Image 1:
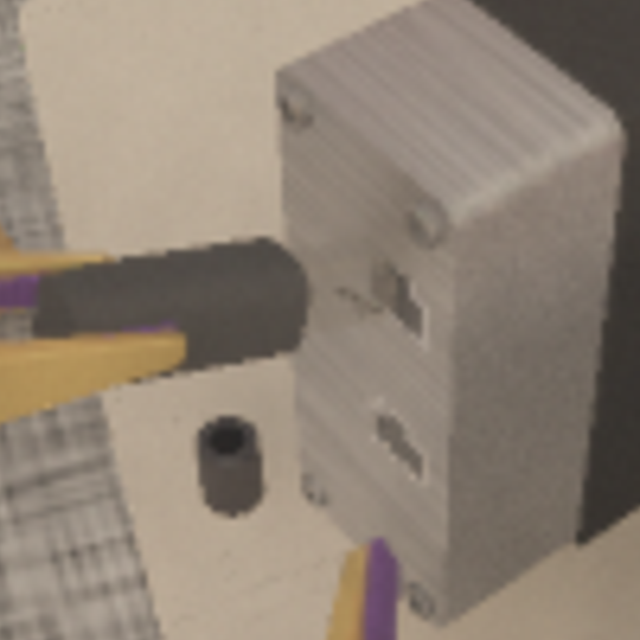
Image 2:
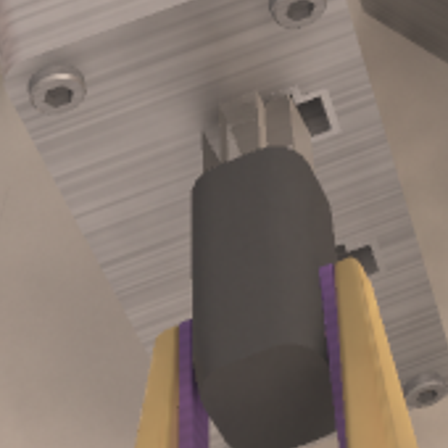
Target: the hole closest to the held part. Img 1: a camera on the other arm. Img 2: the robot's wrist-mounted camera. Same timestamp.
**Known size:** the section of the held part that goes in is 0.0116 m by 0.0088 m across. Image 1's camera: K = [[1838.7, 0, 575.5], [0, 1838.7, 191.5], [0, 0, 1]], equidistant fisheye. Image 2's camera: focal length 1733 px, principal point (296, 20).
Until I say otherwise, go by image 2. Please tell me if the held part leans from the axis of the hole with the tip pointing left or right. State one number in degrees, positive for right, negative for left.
8
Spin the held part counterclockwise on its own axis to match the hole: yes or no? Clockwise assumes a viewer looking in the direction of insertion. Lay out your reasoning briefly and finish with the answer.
Across its tip, its midline runs from (213, 148) to (299, 113)
Matched to the hole, that would run from (210, 143) to (301, 119)
So it's rolled about 8° counterclockwise
Final answer: no
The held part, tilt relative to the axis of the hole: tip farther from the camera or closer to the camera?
farther
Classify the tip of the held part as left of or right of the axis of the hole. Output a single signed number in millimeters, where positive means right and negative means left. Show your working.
Tip at (256, 131), hole at (281, 128)
Gap along the axis ≈ 2.0 mm
Pushed straight in, it lands at (252, 119)
Its miss has a component of 24.4 px left
Scale that way ≈ 8.08 px/mm
Offset = 24.4 / 8.08 = 3.0 mm
Final answer: -3.0
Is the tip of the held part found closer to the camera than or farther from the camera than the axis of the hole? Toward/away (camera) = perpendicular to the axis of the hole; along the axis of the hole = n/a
closer
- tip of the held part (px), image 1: (373, 278)
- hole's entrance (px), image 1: (397, 301)
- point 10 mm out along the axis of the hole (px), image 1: (340, 333)
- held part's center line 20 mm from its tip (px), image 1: (250, 299)
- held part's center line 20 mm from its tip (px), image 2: (262, 227)
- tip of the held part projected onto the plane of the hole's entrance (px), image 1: (384, 272)
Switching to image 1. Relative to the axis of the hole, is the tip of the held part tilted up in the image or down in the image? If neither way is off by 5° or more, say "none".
down
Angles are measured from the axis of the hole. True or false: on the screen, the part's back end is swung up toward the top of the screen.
True
